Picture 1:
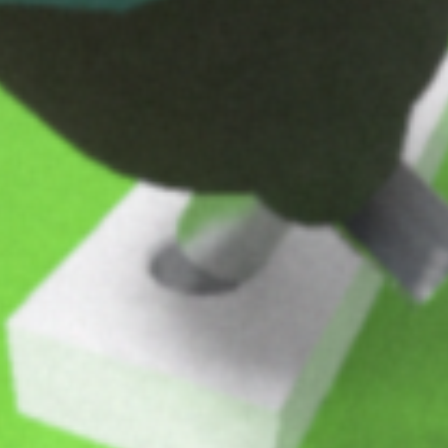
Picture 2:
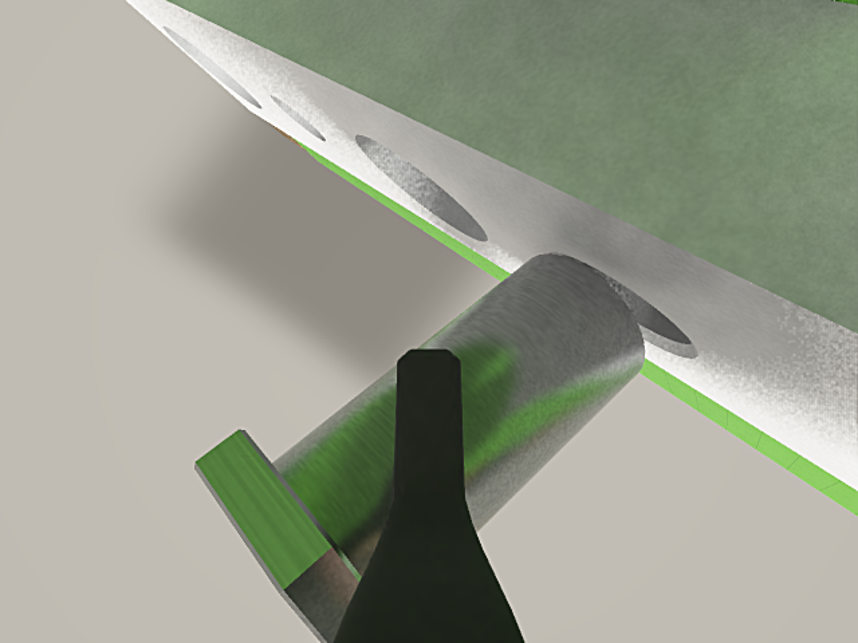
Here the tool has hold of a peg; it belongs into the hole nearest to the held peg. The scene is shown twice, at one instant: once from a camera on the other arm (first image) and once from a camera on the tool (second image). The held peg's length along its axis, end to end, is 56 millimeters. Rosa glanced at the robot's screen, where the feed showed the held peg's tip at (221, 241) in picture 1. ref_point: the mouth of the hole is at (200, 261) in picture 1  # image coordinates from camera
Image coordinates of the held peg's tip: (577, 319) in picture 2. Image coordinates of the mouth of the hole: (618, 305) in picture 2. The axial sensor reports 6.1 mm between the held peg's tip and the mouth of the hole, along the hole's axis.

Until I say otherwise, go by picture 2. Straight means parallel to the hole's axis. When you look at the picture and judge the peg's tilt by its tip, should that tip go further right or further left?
The tip should go further left.
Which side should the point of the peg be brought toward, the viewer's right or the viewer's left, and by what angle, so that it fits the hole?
The viewer's left, 9°
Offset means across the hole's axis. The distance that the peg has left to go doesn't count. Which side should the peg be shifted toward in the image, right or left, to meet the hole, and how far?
Right, 3.7 mm
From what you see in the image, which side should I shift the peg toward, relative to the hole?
The right
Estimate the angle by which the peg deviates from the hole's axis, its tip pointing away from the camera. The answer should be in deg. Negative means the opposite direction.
+25
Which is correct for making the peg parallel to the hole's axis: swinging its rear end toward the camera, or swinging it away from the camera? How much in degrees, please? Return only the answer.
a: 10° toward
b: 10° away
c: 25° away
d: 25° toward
c
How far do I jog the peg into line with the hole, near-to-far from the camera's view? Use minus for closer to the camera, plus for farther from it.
+3.2 mm
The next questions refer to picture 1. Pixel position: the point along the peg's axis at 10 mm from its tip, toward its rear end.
(239, 214)
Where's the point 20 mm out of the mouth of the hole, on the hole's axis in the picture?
(202, 192)
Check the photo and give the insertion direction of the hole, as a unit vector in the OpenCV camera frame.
[0.02, 0.73, 0.68]
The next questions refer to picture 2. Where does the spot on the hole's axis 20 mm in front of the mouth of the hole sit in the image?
(542, 404)
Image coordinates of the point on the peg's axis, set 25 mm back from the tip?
(463, 420)
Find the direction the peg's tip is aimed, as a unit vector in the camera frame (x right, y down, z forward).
[0.74, -0.57, 0.36]
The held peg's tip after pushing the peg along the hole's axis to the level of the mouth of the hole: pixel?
(601, 288)
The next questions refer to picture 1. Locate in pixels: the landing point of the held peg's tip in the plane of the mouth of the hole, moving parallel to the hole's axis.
(220, 261)
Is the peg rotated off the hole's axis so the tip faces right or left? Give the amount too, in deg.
24° left
